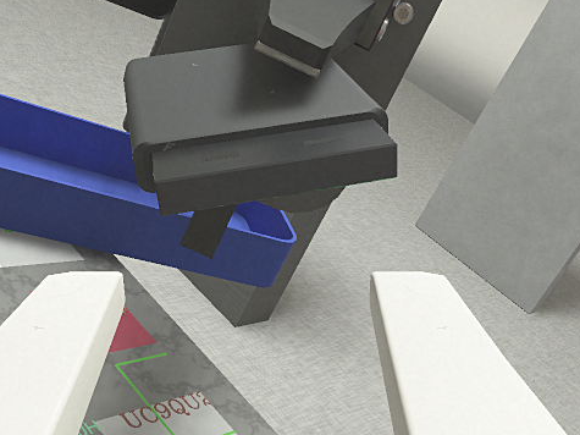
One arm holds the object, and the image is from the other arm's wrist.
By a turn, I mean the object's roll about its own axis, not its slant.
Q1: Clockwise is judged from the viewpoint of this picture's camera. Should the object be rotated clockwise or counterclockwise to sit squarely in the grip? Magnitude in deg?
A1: 29 degrees clockwise
